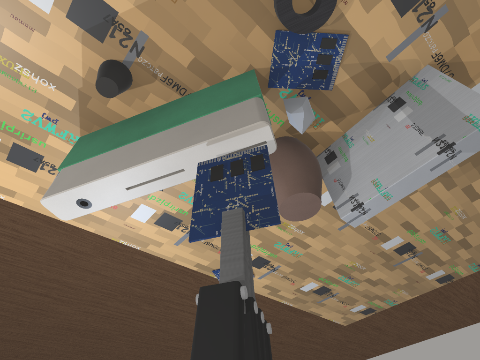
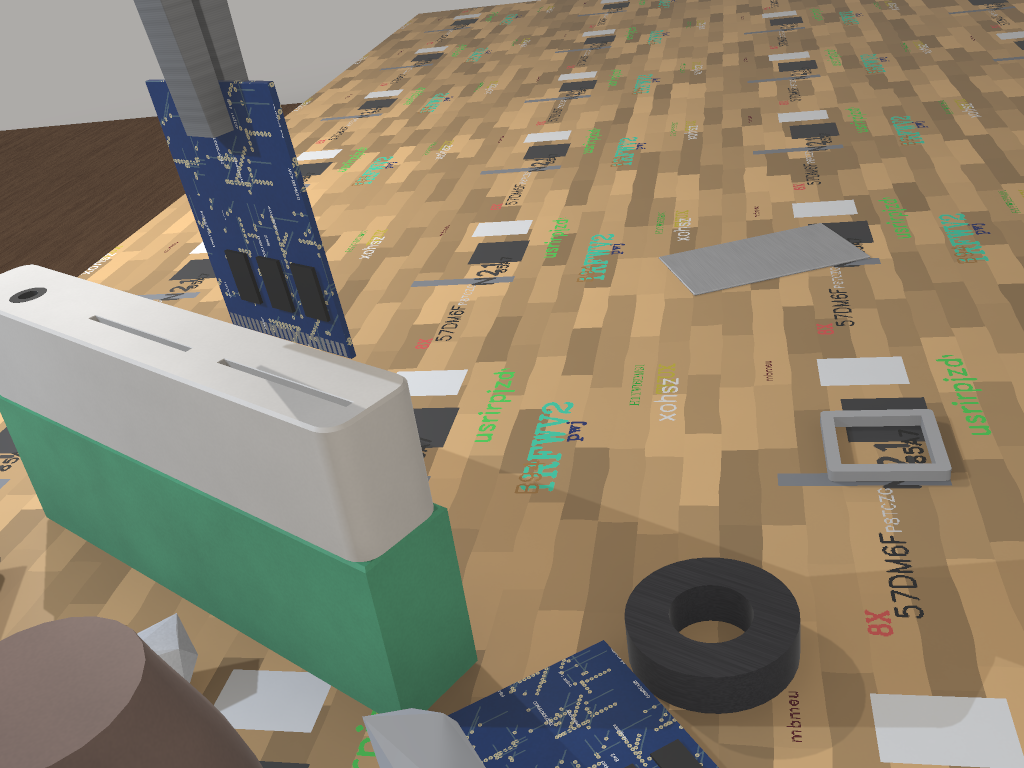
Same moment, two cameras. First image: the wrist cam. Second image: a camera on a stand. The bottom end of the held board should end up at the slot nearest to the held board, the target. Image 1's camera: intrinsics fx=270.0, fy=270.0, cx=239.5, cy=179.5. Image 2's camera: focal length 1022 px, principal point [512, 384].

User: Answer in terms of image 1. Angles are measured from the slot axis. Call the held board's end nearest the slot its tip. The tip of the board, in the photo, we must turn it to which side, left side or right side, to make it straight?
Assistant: left
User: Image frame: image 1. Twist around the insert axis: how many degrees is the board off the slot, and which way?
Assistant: 3°, clockwise
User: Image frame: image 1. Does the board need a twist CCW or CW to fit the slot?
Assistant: It needs a 3° twist CCW.
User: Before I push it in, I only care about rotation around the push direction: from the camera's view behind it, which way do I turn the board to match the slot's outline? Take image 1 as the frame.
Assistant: Counterclockwise
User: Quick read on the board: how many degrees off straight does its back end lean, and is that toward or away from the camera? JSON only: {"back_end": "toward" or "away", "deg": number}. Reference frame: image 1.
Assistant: {"back_end": "away", "deg": 3}
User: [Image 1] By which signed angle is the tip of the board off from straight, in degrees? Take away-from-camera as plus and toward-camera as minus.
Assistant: -3°
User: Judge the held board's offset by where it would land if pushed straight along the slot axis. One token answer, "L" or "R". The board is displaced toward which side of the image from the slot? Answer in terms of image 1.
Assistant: L
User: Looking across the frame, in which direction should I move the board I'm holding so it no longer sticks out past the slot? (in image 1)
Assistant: To the right.
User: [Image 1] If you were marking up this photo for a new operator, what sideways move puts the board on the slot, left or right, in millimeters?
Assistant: Right, 1.2 mm
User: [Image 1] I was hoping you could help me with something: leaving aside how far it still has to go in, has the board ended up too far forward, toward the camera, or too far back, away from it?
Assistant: forward
